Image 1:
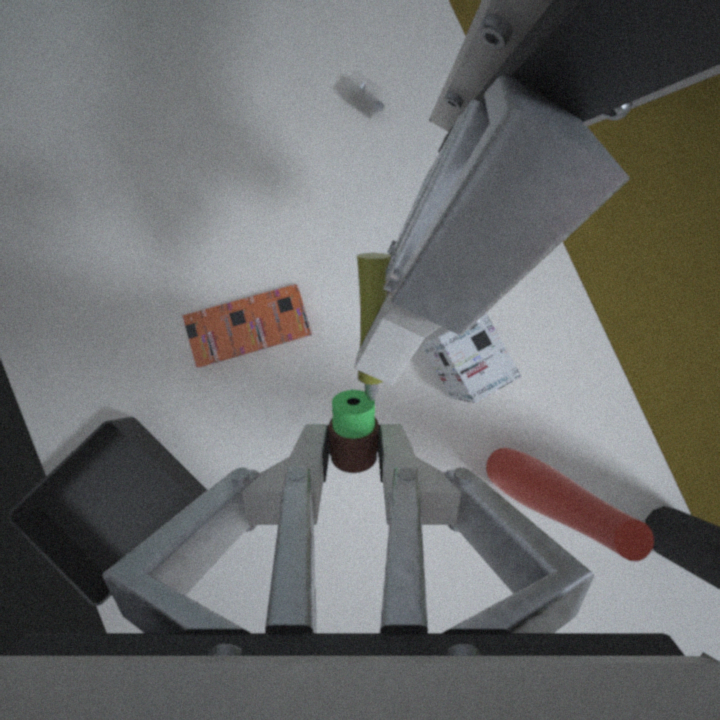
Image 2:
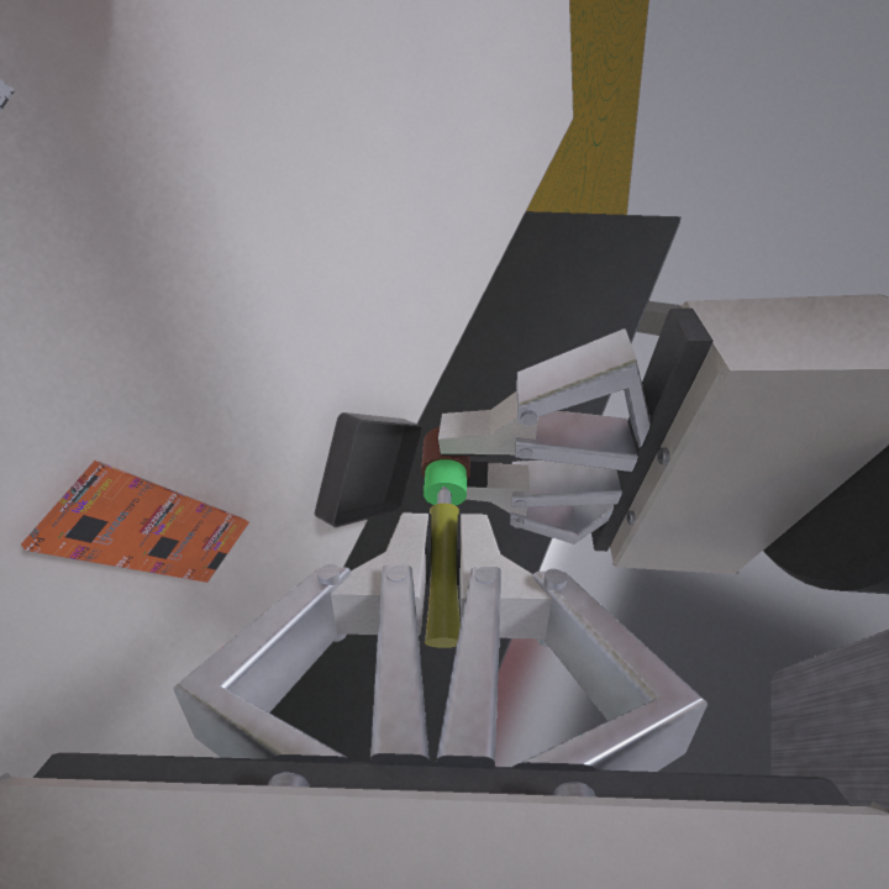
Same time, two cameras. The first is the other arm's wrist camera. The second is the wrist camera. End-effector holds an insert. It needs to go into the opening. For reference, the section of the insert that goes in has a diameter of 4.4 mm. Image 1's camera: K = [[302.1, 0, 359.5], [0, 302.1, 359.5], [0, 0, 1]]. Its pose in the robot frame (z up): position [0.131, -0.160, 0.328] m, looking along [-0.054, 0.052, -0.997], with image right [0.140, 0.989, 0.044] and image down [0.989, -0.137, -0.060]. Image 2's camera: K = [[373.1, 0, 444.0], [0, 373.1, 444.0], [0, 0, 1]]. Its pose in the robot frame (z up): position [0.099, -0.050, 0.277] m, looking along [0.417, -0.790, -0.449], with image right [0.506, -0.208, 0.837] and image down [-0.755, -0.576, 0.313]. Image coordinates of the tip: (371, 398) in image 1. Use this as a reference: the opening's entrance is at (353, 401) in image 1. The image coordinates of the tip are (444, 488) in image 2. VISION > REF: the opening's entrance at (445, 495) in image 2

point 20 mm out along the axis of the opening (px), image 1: (352, 346)
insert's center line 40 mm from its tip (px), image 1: (373, 276)
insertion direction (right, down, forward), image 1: [0.00, 0.89, 0.46]
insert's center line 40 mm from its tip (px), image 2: (443, 619)
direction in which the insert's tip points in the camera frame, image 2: [0.01, -0.75, 0.66]
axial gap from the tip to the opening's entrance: 0.0012 m
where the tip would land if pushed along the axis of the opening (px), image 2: (444, 485)
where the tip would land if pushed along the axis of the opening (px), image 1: (371, 402)
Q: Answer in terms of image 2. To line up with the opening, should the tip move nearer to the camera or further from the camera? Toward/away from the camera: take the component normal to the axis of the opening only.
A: further
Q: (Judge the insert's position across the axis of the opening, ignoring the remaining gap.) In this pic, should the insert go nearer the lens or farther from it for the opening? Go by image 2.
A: Farther
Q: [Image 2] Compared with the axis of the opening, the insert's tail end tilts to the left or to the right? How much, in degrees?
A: right, 1°
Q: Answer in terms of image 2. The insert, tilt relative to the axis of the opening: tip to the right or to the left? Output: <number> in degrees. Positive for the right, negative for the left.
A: -1
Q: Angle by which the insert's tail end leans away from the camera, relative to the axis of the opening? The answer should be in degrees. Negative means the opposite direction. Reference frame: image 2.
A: 0
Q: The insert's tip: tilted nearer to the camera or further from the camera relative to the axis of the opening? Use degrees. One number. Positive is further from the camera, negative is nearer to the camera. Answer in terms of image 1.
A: 1
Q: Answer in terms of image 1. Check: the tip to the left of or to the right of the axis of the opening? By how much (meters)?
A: right, 0.0058 m
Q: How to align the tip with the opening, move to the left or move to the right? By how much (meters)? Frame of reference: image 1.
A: left, 0.0058 m
